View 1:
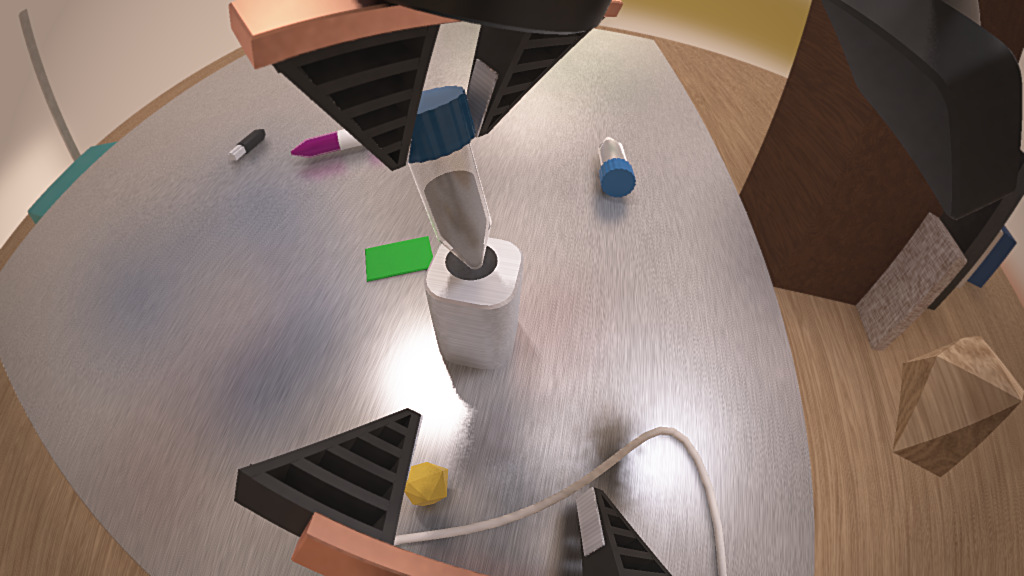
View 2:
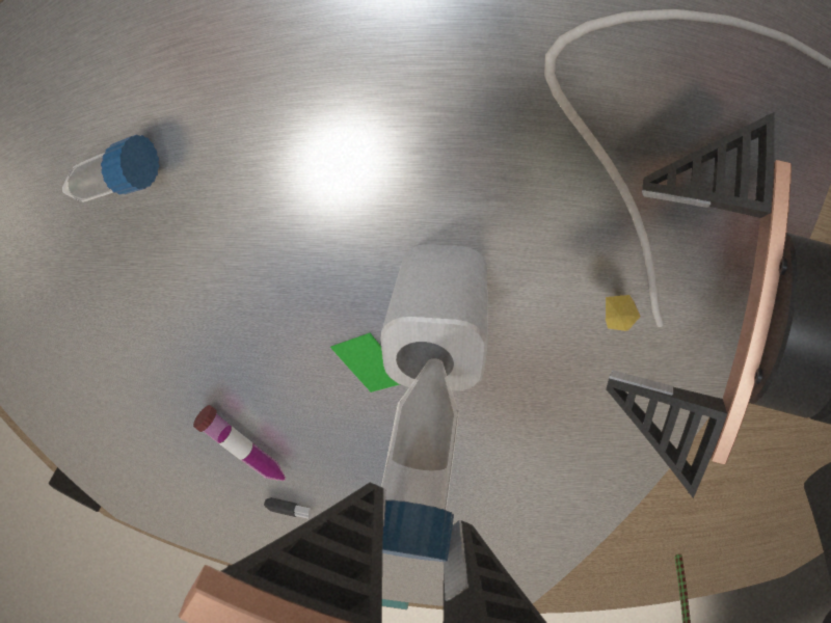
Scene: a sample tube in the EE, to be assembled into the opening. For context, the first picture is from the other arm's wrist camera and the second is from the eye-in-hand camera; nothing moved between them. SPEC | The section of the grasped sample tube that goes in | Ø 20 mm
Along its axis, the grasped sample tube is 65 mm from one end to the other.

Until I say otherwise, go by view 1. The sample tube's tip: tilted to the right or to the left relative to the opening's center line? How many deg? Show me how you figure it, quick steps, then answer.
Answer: Tip at [476, 264]
50 mm back along its center line: [436, 145]
If it were straight, that would be at [472, 147]
The difference has a component of 36.0 px to the left
At about 3.37 px/mm, that's 36.0 / 3.37 = 10.7 mm
Its rear end leans asin(10.7 / 50) = 12° that way, so its tip points to the right
Answer: 12° right
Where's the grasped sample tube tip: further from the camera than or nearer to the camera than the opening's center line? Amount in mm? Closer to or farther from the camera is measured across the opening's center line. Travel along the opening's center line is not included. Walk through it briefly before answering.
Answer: View 1: tip at [476, 264], opening at [471, 260]
View 2: tip at [435, 362], opening at [424, 362]
Let g be the gap along the axis, d the offset away from view 1's camera, and s the offset to the right in view 1
s ≈ 1.7 mm
In view 1 it looks -1.8 mm out along the axis: 0.69 g + 0.72 d - 0.01 s = -1.8
In view 2 it looks 3.6 mm across the axis (right is positive): -0.92 d - 0.4 s = 3.6
Solving: g = 2.3 mm, d = -4.7 mm
Answer: 4.7 mm nearer
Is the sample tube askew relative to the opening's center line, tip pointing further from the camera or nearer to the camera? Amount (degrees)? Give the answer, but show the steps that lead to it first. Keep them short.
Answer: If it were straight, the sample tube would be seen about 43° from end-on
It's seen about 50° from end-on
Its rear end leans 50 - 43 = 7° further from the camera, so its tip points nearer to the camera
Answer: 7° nearer
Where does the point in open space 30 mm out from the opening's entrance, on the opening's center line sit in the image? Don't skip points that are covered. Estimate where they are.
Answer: [468, 198]
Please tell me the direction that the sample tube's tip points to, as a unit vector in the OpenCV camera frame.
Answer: [0.19, 0.70, 0.69]
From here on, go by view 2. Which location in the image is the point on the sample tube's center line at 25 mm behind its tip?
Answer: [424, 430]
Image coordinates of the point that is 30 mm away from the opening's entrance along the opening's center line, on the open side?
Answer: [413, 432]
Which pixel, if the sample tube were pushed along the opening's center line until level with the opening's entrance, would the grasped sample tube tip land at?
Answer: [436, 357]
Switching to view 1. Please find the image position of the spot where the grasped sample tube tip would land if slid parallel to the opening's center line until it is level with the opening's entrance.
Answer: [476, 269]
